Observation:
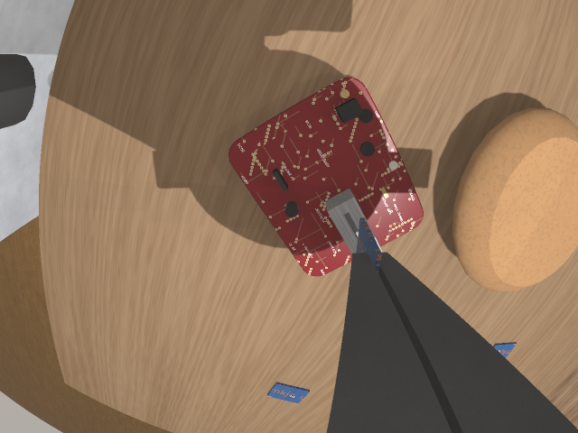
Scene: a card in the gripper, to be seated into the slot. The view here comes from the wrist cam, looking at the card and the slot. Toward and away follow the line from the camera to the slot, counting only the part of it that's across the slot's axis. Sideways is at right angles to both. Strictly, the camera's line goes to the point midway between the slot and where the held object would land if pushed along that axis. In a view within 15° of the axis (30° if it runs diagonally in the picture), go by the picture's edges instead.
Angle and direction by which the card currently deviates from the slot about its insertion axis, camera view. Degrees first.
30° clockwise
